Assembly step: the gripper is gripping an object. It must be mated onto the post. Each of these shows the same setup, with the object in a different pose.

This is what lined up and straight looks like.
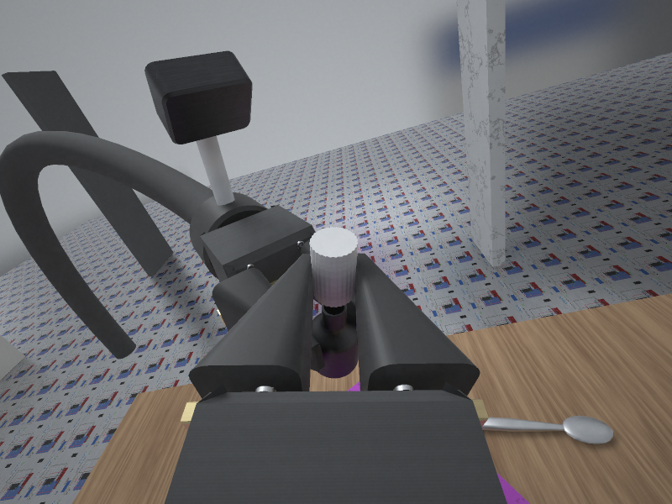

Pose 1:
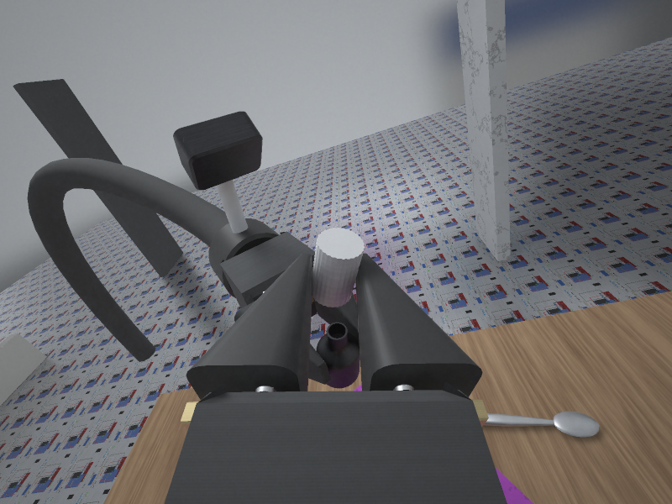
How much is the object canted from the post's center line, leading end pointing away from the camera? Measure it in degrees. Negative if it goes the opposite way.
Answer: 1

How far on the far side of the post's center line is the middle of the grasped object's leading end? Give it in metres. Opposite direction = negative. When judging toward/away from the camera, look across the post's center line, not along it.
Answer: -0.0089

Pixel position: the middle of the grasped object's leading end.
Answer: (331, 290)

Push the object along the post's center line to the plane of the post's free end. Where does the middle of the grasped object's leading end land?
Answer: (334, 344)

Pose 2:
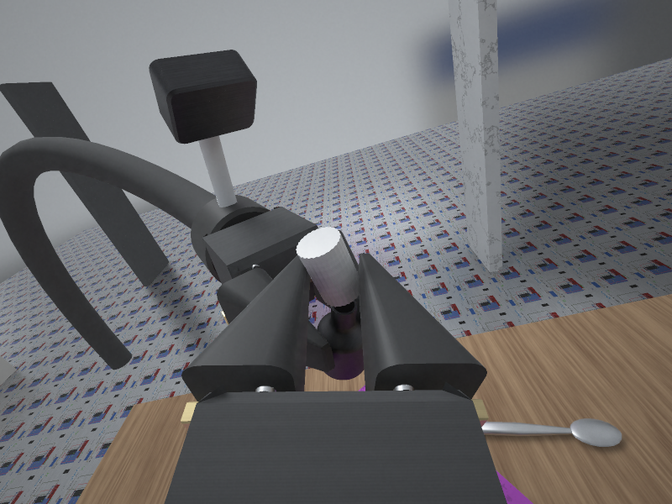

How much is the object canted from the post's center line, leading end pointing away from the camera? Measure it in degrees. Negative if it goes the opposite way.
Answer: 0

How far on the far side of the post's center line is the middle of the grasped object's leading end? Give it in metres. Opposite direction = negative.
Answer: 0.0012

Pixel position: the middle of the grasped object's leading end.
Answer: (342, 290)

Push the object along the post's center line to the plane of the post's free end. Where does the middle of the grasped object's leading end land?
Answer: (342, 302)
